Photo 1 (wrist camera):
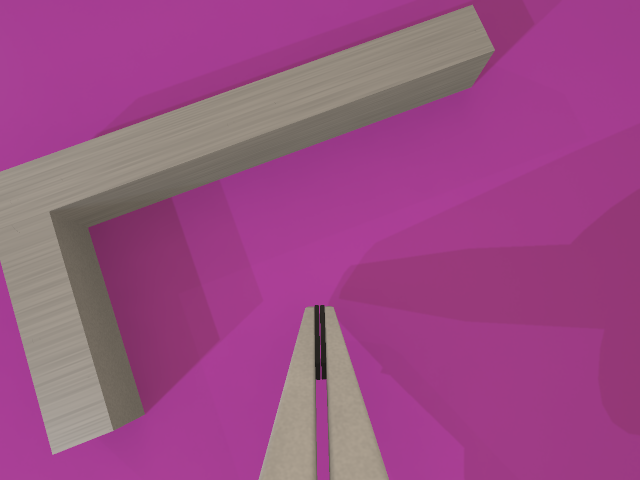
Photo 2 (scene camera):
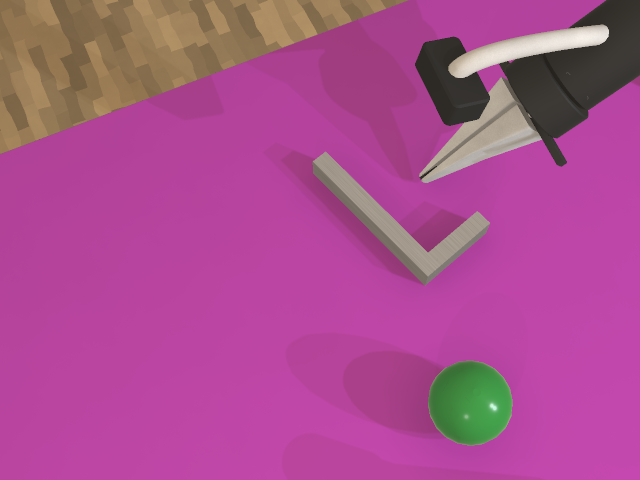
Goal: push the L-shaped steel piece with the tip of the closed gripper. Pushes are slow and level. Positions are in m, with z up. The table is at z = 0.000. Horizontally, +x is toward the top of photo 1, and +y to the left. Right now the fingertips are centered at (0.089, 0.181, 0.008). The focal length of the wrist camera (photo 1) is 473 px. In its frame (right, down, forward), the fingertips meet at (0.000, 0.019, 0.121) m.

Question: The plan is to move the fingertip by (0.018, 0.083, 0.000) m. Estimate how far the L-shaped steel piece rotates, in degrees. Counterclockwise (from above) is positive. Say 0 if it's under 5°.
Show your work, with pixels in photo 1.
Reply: The push goes from (319, 313) to (5, 245).
In photo 1, it goes mostly left.
The center of mass is at (200, 183).
The push's line passes below the center of mass.
Pushing left, below the center of mass, turns it clockwise.
Answer: -27

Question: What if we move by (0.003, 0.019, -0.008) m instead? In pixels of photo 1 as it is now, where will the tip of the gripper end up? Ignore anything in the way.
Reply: (249, 303)
